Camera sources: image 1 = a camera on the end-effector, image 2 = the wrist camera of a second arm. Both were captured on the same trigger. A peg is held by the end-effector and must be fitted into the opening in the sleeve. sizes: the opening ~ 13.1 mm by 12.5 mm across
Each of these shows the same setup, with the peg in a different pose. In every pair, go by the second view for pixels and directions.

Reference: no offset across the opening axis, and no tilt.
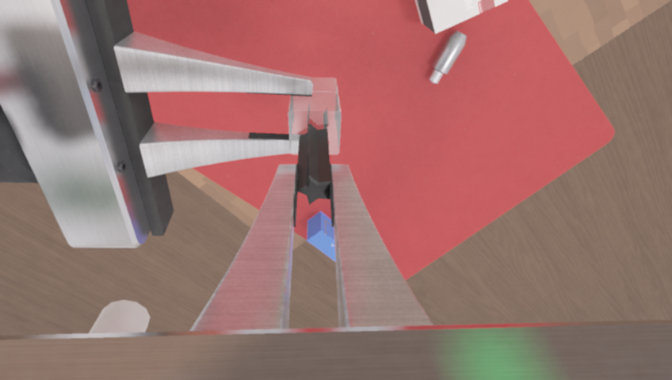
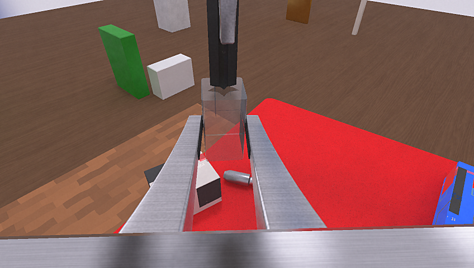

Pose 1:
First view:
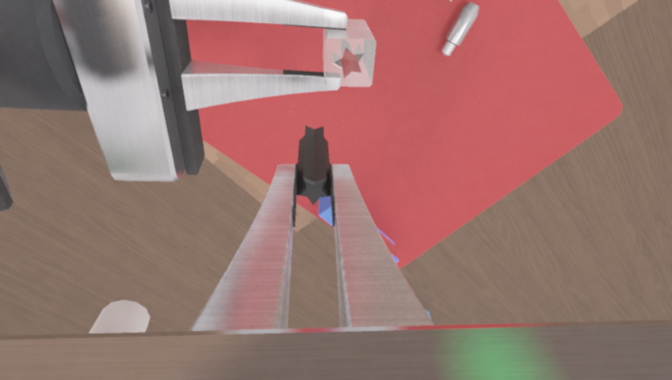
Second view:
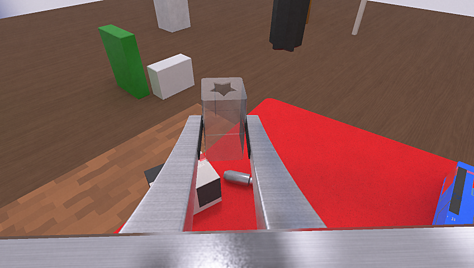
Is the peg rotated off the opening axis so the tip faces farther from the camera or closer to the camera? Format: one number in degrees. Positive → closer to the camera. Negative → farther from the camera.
0
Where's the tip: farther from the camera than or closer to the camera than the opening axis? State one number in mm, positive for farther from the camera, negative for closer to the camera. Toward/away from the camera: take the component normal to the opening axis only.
-11.4
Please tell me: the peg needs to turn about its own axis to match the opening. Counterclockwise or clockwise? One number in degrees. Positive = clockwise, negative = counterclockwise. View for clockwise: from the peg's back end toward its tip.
15
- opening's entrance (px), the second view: [223, 88]
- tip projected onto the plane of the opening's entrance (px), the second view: [275, 104]
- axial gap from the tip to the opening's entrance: 25.1 mm

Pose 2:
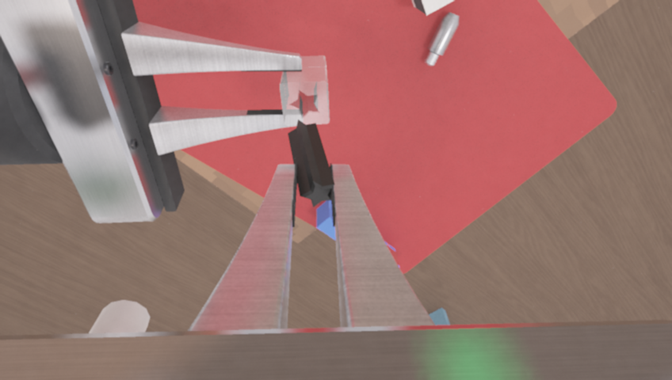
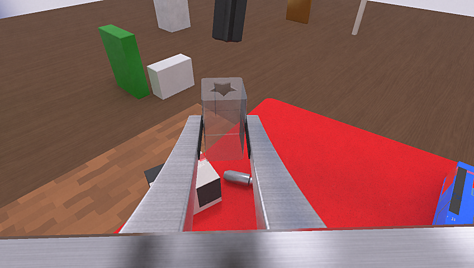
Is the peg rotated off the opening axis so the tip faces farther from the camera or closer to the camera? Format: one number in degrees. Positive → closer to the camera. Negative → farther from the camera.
9
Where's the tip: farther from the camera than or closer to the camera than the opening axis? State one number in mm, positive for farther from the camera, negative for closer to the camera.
-0.5
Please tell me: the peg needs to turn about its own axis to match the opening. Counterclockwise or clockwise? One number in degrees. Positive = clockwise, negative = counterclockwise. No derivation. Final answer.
-3
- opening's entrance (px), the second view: [223, 88]
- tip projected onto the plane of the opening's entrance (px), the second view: [226, 88]
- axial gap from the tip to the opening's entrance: 22.7 mm

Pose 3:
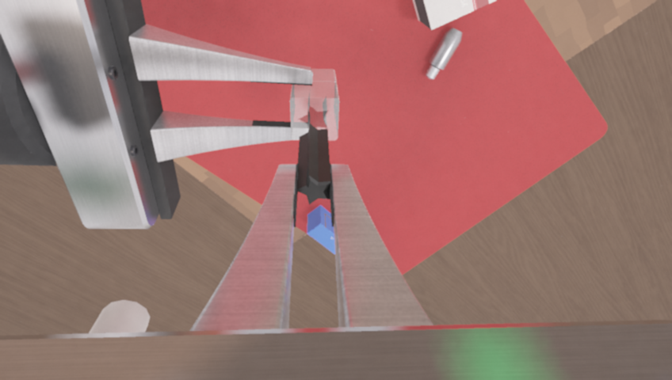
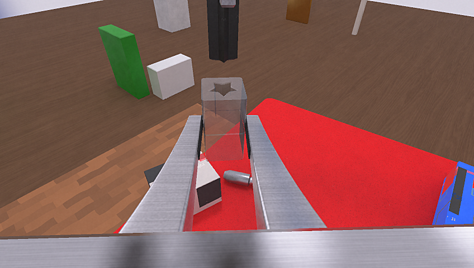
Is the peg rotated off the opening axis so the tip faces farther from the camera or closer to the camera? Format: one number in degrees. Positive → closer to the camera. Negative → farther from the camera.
0
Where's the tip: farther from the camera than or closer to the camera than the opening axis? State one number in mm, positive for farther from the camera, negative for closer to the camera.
0.1
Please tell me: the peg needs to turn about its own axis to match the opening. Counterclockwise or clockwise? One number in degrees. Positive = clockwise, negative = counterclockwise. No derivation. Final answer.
0
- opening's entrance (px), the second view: [223, 88]
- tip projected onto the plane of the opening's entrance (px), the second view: [223, 87]
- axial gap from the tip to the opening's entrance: 14.6 mm

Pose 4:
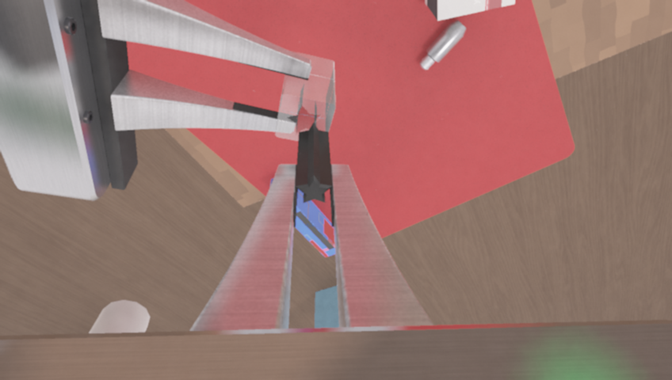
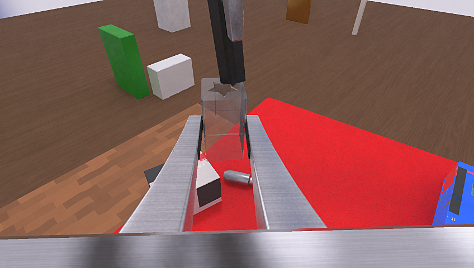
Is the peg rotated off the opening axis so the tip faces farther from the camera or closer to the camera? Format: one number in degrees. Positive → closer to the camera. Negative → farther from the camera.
0
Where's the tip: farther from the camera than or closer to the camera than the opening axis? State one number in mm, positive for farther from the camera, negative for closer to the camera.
5.3
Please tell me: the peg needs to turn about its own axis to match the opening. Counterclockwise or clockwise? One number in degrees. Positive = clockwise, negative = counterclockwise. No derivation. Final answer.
-6
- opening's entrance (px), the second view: [223, 88]
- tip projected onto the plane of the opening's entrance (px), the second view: [233, 82]
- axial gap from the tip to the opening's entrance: 0.8 mm
